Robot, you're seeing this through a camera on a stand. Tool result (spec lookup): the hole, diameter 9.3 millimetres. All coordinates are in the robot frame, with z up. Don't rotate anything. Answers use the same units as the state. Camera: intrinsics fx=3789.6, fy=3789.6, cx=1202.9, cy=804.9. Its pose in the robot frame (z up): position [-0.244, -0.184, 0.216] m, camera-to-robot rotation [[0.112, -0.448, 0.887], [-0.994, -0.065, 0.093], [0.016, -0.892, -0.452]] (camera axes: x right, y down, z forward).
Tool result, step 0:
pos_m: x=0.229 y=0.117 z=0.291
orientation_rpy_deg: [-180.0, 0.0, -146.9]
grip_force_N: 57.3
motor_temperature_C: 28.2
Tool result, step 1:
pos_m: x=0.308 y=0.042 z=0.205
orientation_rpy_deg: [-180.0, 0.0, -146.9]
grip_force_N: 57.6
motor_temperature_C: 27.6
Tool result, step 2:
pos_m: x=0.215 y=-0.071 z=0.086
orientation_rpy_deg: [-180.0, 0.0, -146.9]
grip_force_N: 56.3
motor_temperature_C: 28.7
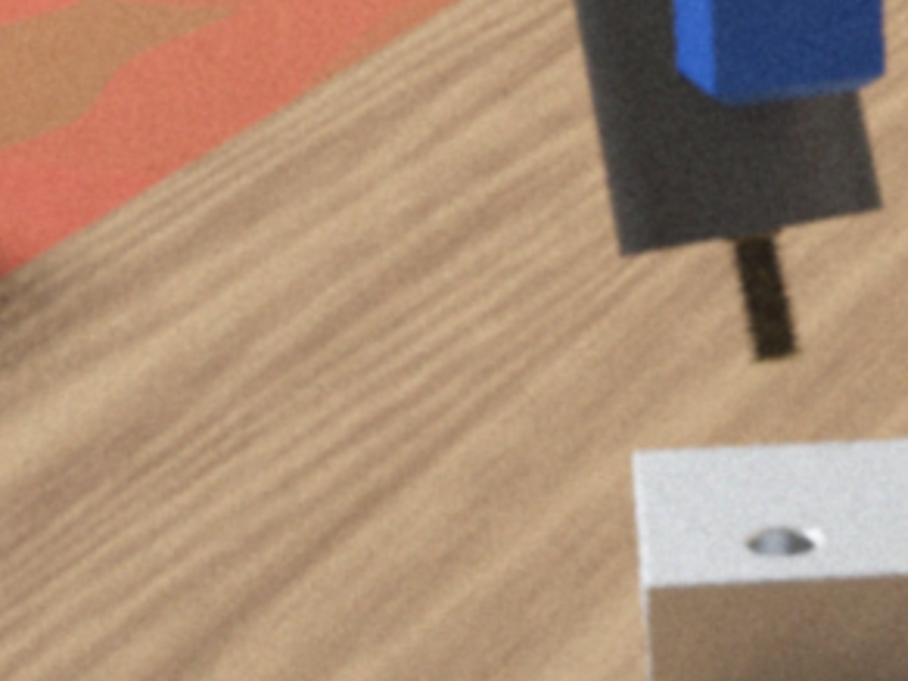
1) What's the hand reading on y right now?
-0.071
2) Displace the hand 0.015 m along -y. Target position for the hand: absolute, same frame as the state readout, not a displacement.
x=0.215 y=-0.086 z=0.086
